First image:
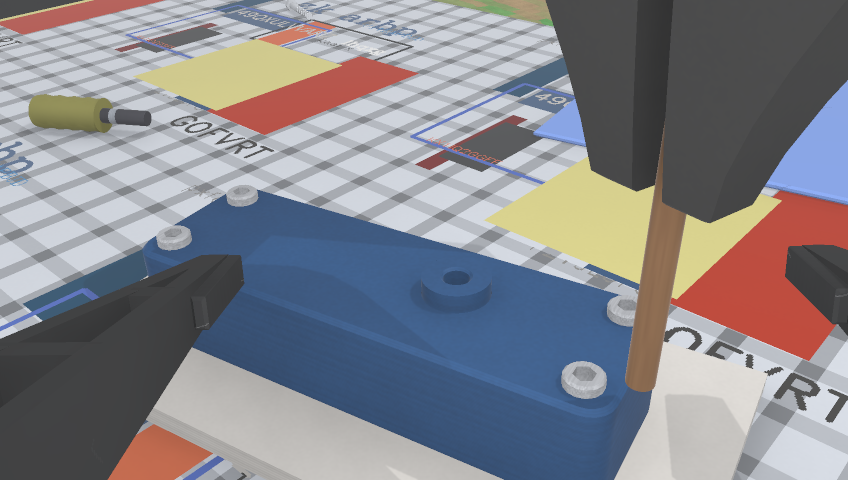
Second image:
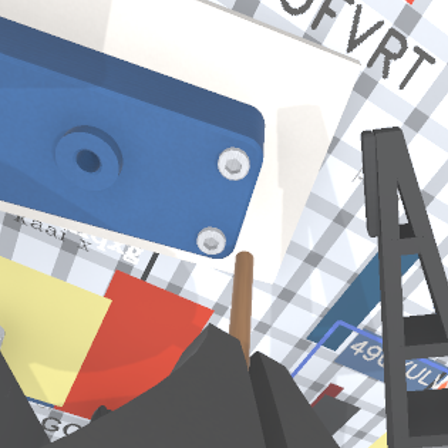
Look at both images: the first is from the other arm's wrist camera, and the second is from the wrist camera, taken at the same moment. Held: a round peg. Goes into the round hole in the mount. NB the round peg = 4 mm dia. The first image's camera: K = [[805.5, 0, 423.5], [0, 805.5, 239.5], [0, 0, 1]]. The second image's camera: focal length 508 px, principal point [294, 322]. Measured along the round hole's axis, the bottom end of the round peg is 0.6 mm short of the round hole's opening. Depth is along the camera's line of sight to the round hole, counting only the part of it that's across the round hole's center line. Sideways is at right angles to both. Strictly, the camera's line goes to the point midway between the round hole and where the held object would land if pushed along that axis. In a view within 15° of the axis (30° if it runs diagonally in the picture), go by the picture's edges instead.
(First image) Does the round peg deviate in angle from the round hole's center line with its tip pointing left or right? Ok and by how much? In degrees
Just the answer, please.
left, 0.5°

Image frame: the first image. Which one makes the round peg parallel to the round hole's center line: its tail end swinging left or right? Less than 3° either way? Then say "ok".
ok

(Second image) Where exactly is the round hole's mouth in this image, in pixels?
[87, 162]

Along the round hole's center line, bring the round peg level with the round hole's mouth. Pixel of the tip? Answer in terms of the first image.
[639, 384]

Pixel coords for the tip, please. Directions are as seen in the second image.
[244, 258]

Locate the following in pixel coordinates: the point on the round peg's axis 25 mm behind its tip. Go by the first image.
[667, 221]

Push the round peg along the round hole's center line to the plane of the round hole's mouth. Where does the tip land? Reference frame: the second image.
[244, 257]

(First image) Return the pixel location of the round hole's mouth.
[456, 275]

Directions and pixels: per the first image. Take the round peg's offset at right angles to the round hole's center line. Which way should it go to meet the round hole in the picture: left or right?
Left

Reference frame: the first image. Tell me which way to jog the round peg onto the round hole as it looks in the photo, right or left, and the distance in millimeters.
Left, 27.7 millimeters

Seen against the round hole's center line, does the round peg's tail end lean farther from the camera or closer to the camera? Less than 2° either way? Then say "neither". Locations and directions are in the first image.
neither

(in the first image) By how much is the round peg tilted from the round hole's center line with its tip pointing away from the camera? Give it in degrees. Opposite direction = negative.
0.4

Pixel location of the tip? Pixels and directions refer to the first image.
[640, 381]

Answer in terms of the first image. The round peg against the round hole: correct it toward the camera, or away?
away

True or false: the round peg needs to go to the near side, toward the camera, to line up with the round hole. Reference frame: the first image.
False
